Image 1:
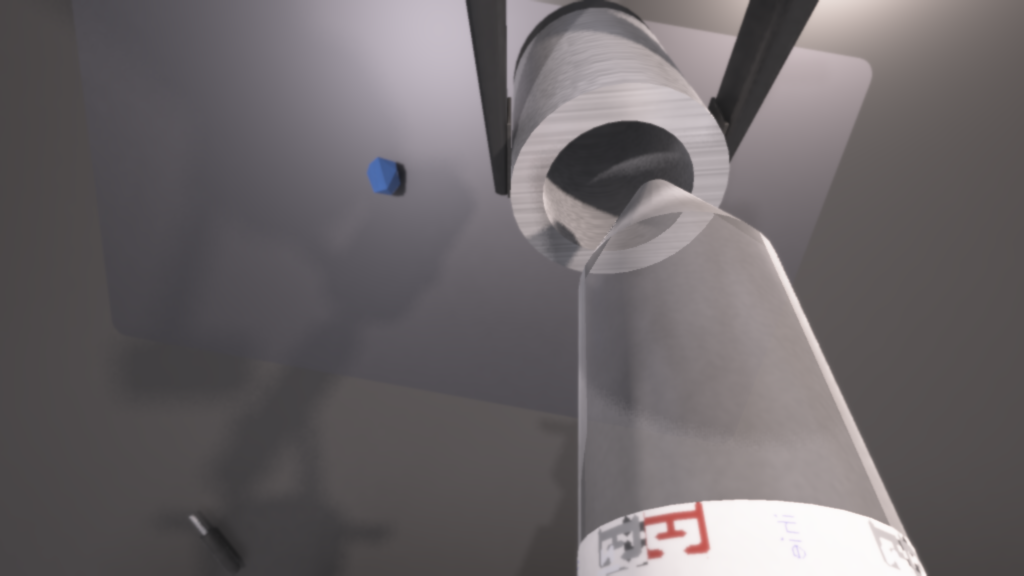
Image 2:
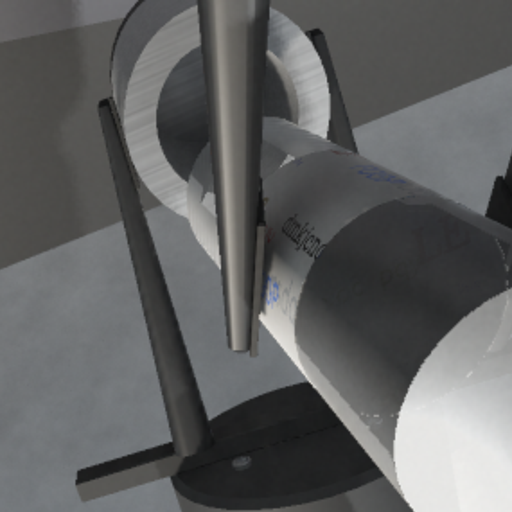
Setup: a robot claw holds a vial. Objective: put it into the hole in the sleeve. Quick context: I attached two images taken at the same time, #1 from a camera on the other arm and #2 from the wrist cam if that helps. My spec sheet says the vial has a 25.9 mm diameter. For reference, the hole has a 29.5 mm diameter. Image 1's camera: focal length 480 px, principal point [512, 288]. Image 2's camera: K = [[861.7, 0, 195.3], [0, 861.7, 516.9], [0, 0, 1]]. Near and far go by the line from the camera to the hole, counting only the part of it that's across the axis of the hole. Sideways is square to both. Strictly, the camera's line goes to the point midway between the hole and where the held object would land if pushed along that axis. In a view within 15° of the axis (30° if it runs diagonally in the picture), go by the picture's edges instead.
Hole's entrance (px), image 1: [617, 192]
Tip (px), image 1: [655, 196]
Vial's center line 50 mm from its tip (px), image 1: [714, 483]
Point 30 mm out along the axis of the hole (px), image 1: [646, 296]
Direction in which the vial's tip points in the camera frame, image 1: [0.10, -0.69, 0.72]
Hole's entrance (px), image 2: [228, 119]
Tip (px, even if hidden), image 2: [227, 171]
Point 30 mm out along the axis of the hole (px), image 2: [255, 153]
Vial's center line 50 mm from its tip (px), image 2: [306, 235]
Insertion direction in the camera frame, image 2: [-0.13, -0.57, 0.81]
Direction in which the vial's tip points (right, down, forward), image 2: [-0.20, -0.52, 0.83]
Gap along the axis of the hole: 12 mm
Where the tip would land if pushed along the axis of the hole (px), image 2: [218, 157]
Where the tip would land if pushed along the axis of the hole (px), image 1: [642, 162]
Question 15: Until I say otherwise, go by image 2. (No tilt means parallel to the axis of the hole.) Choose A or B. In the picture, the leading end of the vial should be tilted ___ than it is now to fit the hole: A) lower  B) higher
B
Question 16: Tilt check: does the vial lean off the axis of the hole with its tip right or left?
Left
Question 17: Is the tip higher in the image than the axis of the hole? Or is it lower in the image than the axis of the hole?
Lower
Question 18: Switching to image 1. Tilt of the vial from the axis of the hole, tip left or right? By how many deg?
Right, 5°
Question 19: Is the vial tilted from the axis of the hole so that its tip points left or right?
Right
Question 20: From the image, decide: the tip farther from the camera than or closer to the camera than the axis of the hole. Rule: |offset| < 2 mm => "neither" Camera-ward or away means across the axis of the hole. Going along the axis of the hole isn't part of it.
Closer
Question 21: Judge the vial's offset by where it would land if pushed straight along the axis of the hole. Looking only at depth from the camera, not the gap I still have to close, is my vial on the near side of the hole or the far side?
It's on the near side.
